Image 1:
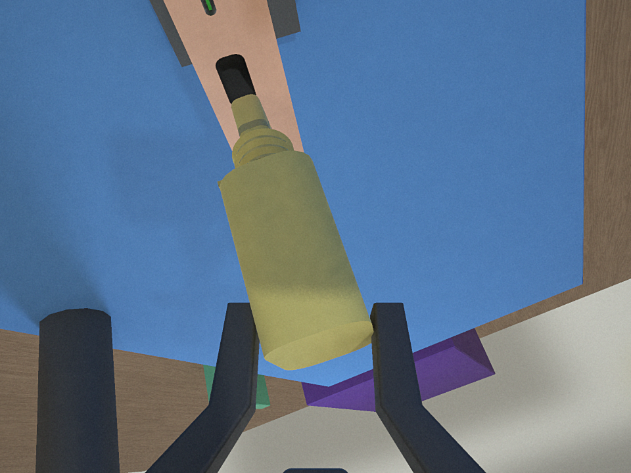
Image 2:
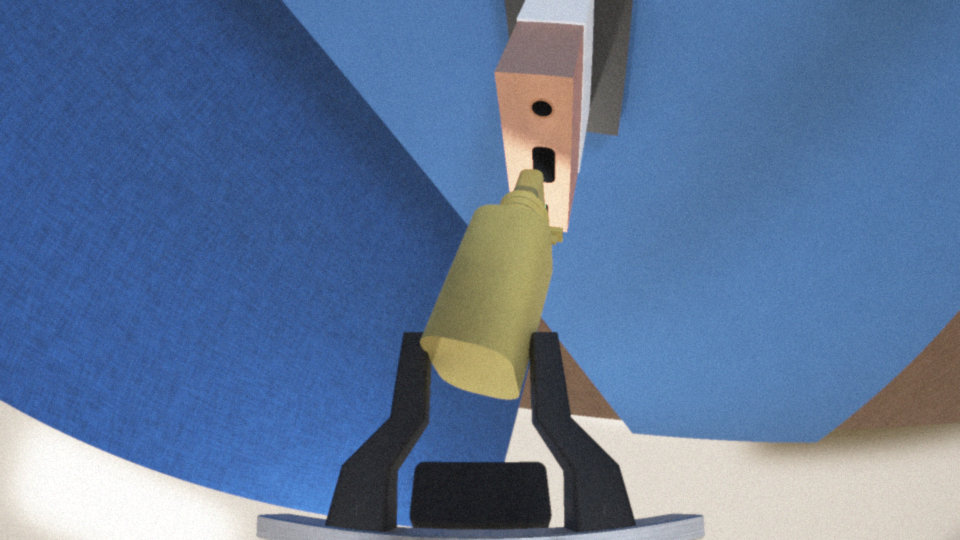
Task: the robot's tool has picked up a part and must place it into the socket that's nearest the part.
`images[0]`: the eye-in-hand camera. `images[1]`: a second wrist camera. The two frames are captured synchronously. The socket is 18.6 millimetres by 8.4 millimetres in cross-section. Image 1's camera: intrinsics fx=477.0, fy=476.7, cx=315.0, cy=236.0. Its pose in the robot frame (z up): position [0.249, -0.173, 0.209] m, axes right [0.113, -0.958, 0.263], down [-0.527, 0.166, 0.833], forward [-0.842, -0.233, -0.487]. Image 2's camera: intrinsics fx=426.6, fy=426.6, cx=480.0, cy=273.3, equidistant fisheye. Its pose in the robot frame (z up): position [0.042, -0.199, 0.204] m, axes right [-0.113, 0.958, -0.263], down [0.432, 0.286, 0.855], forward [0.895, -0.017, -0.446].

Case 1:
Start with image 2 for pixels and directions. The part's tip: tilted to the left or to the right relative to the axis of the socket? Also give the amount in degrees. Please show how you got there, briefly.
Tip at (533, 188)
50 mm back along its center line: (491, 314)
If it were straight, that would be at (497, 323)
The difference has a component of 7.4 px to the left
At about 3.64 px/mm, that's 7.4 / 3.64 = 2.0 mm
Its rear end leans asin(2.0 / 50) = 2° that way, so its tip points to the right
Answer: Right, 2°
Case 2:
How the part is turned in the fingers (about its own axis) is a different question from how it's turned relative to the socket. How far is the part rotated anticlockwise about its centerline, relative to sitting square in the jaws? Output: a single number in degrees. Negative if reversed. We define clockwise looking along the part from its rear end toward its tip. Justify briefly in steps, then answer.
Across its tip, its midline runs from (522, 187) to (544, 189)
Square in the fingers, that would run from (522, 185) to (544, 190)
So it's rolled about 9° anticlockwise
Answer: 9
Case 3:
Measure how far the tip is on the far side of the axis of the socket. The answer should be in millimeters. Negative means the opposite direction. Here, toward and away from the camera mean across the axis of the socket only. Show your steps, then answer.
Image 2: tip at (533, 188), socket at (543, 165)
Image 1: tip at (251, 116), socket at (236, 81)
Let g be the gap along the axis, d the offset away from image 2's camera, and s the offset to the right in image 2
s ≈ -1.6 mm
In image 2 it looks 8.4 mm out along the axis: 0.73 g + 0.68 d = 8.4
In image 1 it looks 9.7 mm out along the axis: 0.66 g - 0.75 d - 0.09 s = 9.7
Solving: g = 12.8 mm, d = -1.4 mm
Answer: -1.4
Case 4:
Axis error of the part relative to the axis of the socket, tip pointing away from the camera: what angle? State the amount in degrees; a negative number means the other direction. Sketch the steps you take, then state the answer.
If it were straight, the part would be seen about 51° from end-on
It's seen about 45° from end-on
Its rear end leans 51 - 45 = 6° nearer to the camera, so its tip points further from the camera
Answer: 6
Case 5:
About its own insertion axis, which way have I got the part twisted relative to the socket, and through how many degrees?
Counterclockwise, through 3 degrees.
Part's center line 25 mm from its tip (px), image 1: (275, 191)
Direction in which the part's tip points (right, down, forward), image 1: [-0.30, -0.87, 0.39]
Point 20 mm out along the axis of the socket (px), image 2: (533, 208)
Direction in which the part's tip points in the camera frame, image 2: [0.30, -0.80, 0.53]
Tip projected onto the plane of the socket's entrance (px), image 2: (540, 161)
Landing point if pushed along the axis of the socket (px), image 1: (242, 84)
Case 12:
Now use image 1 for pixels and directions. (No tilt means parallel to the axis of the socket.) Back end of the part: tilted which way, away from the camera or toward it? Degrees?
Away from the camera, 6°
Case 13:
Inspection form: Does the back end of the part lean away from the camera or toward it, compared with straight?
The back end leans 6° away from the camera.
